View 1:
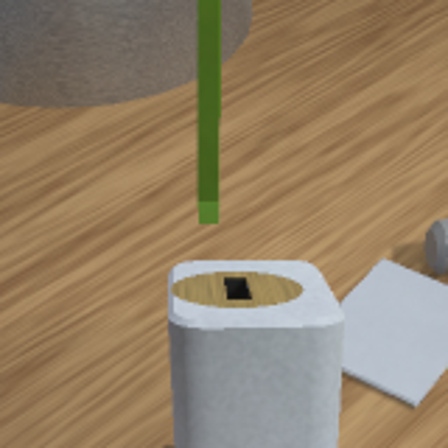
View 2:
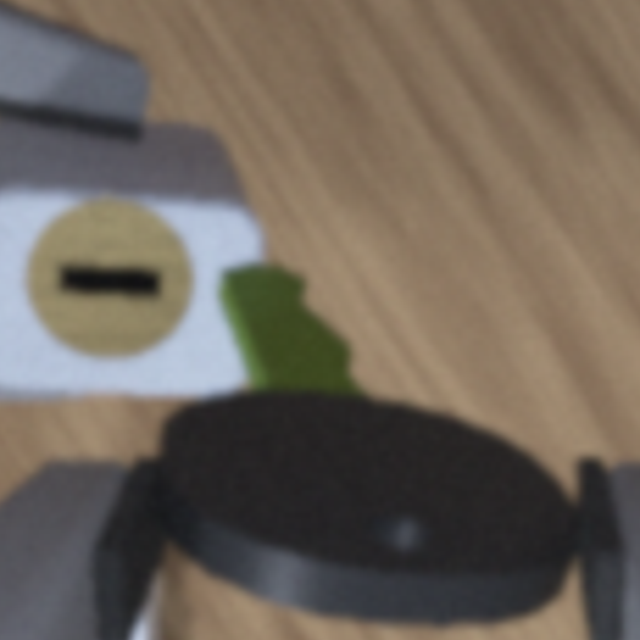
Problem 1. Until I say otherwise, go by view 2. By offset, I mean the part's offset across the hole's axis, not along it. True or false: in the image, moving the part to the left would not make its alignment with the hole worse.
True
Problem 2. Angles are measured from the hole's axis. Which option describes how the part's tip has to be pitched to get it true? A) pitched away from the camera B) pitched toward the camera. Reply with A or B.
A
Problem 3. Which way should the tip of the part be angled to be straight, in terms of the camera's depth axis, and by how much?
Away from the camera, 2°
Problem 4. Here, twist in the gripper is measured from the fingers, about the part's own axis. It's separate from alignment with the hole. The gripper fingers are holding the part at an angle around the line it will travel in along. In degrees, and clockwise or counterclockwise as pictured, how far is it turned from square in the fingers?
12 degrees, clockwise
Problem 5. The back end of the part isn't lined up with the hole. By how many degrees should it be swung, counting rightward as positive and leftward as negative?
-2°
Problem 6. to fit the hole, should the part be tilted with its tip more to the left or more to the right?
right
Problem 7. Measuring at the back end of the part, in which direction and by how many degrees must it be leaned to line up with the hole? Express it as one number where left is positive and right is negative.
+2°
